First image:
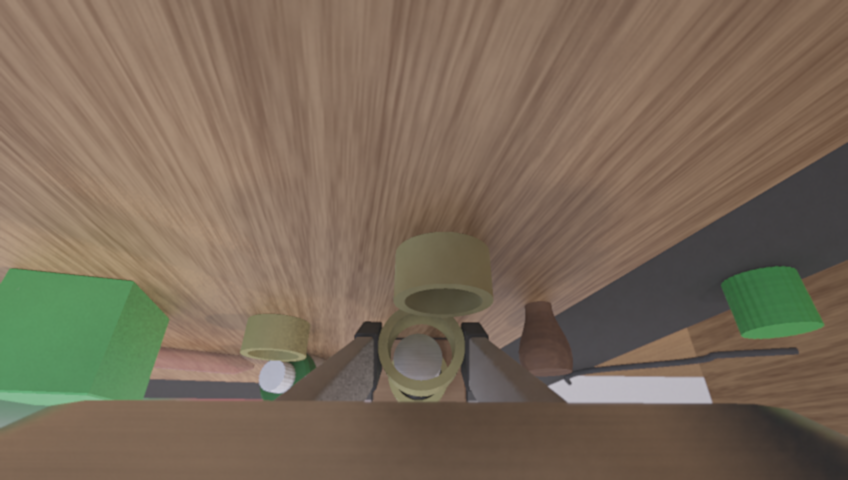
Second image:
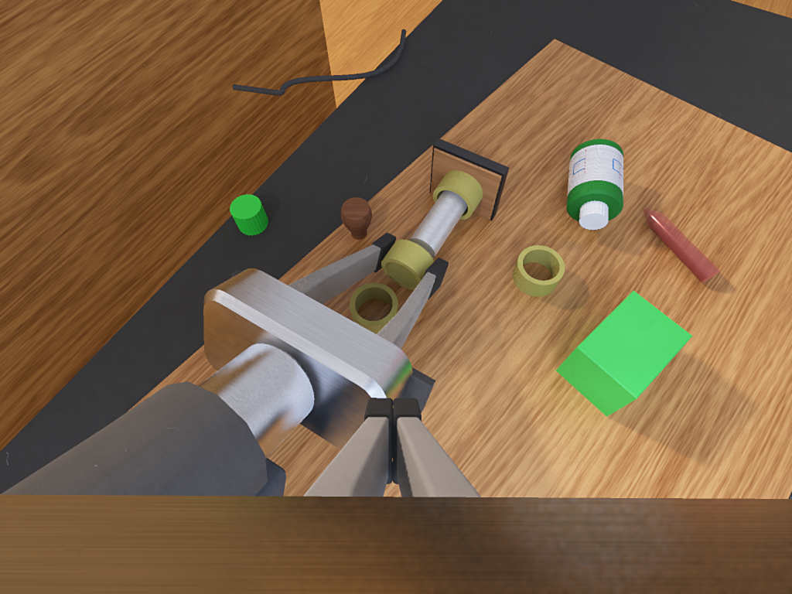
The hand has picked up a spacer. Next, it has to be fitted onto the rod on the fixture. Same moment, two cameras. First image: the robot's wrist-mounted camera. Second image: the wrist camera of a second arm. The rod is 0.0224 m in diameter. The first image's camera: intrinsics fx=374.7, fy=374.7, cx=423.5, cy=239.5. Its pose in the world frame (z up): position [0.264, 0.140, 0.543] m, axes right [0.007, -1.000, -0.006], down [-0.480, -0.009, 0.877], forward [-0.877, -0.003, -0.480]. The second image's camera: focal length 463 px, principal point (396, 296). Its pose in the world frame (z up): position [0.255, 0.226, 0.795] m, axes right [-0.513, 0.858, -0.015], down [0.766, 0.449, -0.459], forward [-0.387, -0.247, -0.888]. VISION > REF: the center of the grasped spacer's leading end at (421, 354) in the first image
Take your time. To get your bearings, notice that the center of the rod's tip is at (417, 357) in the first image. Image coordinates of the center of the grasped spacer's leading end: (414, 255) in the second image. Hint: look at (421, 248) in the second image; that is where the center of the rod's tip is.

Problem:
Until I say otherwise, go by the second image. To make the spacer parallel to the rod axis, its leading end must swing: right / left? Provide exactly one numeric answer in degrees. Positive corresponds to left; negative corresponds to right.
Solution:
0

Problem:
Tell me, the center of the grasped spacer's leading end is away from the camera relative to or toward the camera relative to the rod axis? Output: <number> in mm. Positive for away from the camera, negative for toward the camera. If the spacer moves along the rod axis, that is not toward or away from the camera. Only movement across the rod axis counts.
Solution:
0

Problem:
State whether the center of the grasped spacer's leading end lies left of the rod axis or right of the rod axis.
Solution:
left

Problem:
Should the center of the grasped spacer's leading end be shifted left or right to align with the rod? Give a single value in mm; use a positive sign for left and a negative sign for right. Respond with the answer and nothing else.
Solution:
-2
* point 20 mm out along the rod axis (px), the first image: (417, 348)
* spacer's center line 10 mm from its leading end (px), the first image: (421, 349)
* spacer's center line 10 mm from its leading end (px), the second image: (407, 266)
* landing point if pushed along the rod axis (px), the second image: (419, 247)
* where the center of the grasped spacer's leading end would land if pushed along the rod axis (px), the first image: (421, 357)
